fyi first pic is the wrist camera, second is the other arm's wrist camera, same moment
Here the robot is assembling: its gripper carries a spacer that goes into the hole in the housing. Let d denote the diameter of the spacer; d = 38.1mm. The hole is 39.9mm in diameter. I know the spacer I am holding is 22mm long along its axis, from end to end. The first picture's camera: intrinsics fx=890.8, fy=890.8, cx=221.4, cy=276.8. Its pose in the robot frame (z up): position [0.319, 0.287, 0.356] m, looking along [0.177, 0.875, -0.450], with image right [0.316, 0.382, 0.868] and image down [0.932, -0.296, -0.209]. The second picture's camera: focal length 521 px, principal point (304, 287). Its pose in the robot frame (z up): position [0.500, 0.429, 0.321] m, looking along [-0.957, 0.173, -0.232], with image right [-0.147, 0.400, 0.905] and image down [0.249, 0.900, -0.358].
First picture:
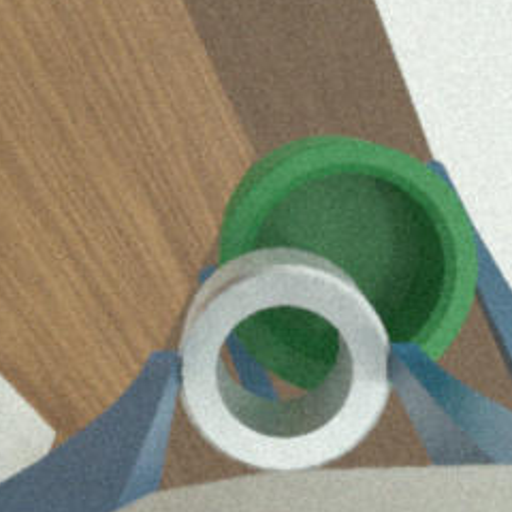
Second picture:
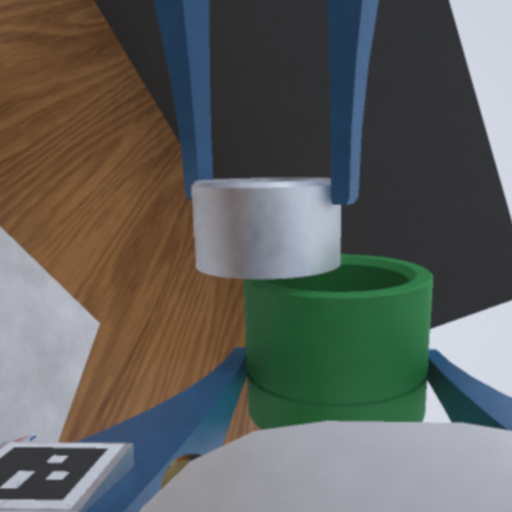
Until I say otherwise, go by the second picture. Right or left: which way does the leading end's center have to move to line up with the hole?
Right

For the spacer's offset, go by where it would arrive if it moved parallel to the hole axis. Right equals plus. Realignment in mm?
18.5 mm

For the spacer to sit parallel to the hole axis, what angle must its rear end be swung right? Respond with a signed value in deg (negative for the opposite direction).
0

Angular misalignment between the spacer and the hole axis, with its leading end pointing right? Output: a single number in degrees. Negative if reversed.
0

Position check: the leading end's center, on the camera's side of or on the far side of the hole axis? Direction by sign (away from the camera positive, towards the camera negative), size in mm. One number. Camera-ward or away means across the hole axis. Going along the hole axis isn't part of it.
-5.6
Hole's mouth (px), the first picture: (347, 272)
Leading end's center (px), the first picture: (278, 342)
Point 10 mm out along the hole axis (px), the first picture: (354, 282)
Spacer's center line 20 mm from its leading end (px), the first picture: (283, 369)
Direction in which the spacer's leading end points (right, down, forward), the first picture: [0.02, -0.17, 0.98]
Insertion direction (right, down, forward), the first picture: [0.01, -0.19, 0.98]
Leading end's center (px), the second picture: (269, 263)
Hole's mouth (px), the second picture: (336, 271)
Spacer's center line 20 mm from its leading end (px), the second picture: (266, 187)
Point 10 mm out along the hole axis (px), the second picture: (337, 236)
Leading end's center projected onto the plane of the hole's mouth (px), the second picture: (269, 276)
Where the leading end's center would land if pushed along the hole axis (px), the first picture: (277, 337)
